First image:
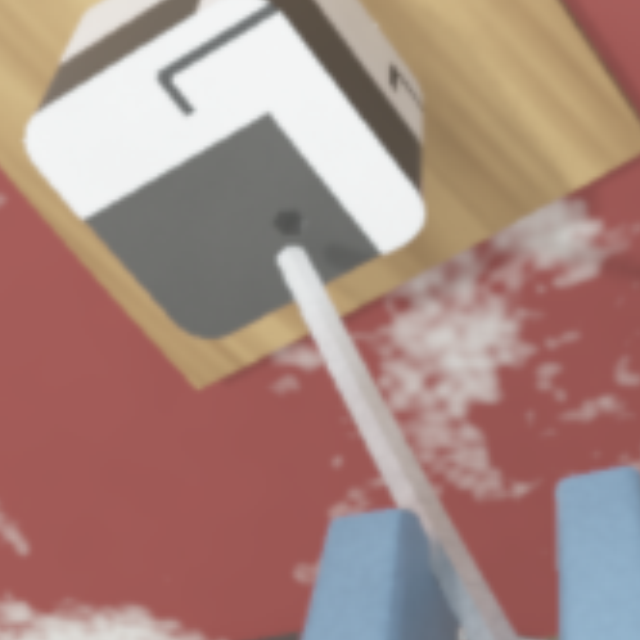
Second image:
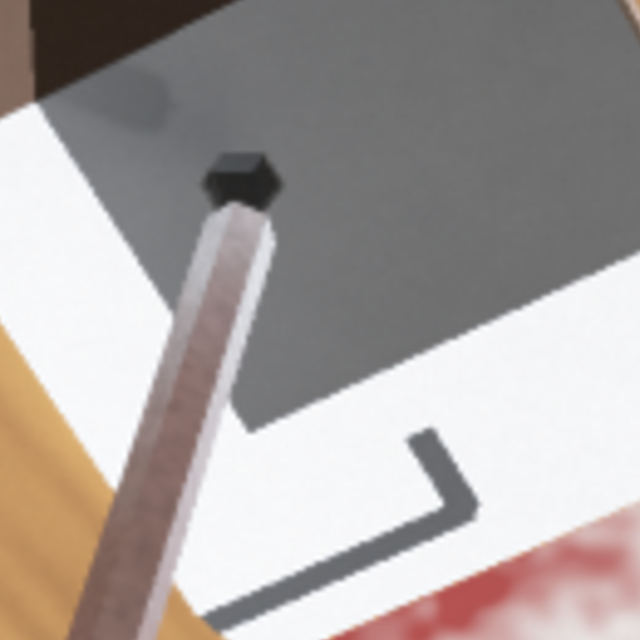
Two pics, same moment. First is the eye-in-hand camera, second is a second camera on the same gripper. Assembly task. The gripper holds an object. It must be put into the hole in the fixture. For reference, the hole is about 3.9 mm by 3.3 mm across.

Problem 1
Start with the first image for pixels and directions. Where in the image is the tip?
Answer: (292, 258)
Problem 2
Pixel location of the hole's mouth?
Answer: (290, 224)
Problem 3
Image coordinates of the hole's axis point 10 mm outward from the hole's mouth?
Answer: (283, 272)
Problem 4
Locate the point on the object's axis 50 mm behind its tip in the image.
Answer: (409, 487)
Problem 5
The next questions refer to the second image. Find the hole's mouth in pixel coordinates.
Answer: (241, 184)
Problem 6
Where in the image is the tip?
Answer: (242, 227)
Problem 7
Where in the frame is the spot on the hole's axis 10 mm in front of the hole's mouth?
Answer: (260, 286)
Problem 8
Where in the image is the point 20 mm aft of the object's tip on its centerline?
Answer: (152, 509)
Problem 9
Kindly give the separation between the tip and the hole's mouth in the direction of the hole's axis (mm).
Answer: 5.9 mm
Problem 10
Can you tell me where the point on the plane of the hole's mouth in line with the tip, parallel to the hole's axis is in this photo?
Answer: (231, 168)
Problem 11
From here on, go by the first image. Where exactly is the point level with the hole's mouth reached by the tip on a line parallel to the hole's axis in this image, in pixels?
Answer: (295, 230)
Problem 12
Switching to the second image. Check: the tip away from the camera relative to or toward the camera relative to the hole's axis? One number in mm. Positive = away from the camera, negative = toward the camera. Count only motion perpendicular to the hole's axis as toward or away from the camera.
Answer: -1.0
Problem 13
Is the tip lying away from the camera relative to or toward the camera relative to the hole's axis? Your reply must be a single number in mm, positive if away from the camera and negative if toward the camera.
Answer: -1.0
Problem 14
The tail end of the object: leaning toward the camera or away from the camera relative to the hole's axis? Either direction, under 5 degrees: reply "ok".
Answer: away
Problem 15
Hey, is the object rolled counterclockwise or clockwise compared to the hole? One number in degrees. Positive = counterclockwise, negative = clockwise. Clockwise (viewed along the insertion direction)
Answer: -16.7
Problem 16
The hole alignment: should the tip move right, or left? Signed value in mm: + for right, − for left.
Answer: 0.4
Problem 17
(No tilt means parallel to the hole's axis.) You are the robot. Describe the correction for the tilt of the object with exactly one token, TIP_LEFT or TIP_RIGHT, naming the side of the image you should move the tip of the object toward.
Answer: TIP_LEFT
